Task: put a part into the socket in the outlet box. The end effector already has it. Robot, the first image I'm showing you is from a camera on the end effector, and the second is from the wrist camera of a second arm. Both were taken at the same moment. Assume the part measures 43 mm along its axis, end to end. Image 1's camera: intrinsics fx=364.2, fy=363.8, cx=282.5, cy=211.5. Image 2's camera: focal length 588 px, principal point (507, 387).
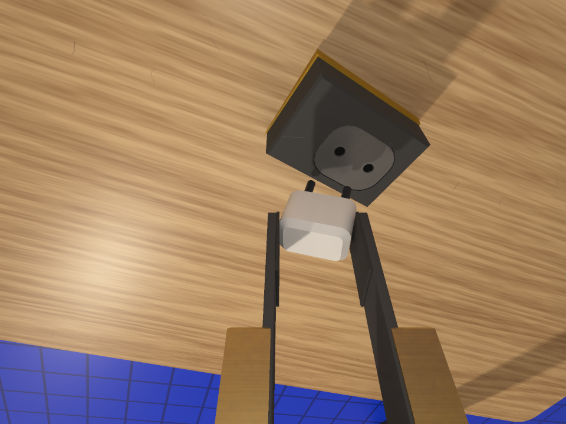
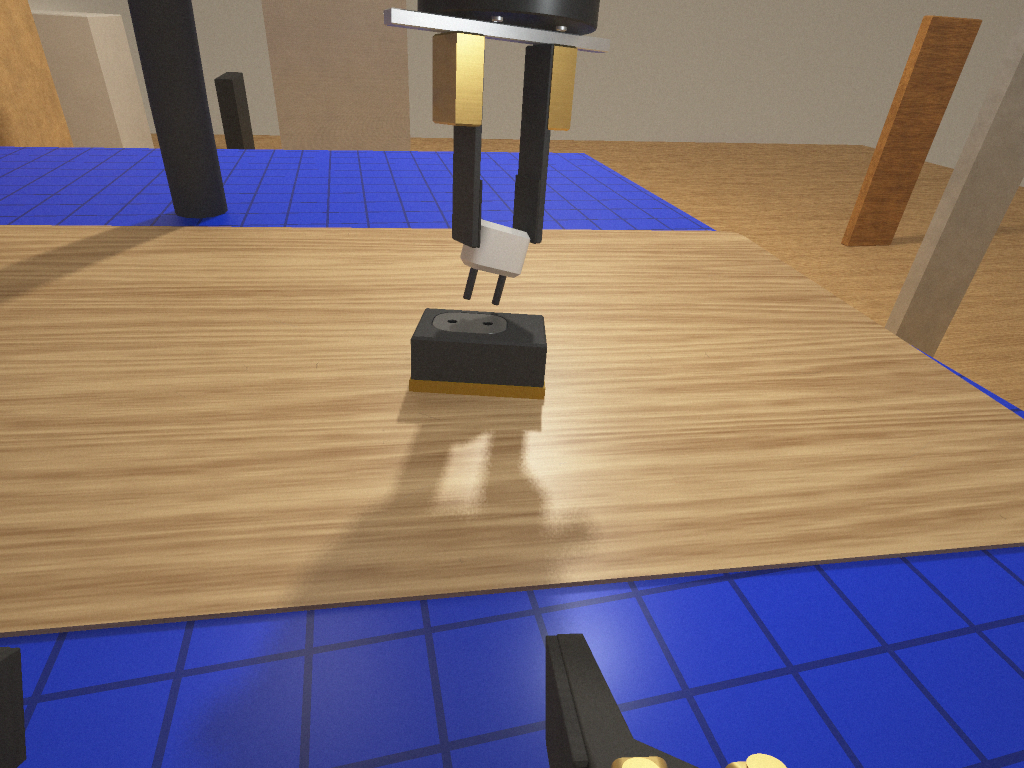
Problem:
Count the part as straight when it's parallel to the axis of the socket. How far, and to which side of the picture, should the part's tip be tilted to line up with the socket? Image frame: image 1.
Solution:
16° to the left

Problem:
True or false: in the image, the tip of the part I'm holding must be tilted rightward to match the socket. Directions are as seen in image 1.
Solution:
False

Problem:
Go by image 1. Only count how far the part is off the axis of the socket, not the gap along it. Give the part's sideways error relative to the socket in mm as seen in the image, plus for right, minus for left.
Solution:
-15.3 mm

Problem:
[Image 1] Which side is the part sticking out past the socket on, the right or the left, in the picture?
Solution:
left

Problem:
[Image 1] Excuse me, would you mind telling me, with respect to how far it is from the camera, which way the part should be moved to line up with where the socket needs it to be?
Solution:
Nearer the camera

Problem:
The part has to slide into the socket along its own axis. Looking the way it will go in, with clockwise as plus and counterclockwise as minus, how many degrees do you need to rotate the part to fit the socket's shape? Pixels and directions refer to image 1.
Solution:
+32°

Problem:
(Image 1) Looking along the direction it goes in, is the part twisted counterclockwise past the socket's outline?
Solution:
Yes.

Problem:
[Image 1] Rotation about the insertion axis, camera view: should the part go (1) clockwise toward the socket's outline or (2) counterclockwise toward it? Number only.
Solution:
1
